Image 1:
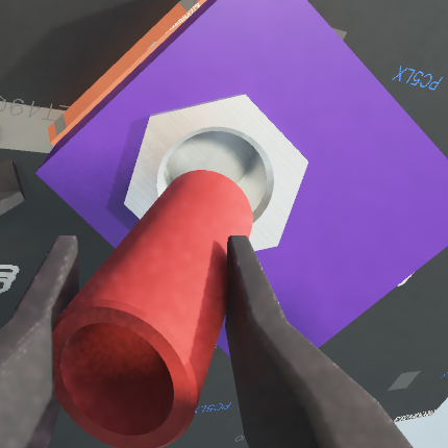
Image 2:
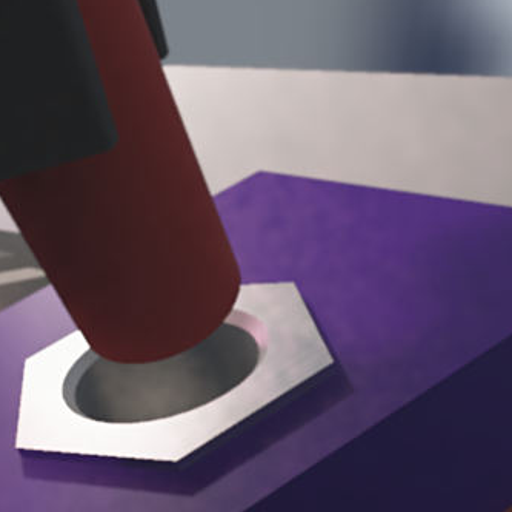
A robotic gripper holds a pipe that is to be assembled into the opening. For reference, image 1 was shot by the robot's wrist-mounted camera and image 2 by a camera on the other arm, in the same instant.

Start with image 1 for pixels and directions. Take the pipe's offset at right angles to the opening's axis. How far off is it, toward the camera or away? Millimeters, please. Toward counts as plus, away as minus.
-3 mm
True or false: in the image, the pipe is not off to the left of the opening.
False
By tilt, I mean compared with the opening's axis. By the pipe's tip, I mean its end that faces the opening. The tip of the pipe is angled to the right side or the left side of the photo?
It is angled to the right side.
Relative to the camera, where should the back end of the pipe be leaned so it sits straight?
Away from the camera
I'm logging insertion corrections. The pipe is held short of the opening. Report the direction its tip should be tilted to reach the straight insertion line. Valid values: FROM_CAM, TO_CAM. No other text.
TO_CAM
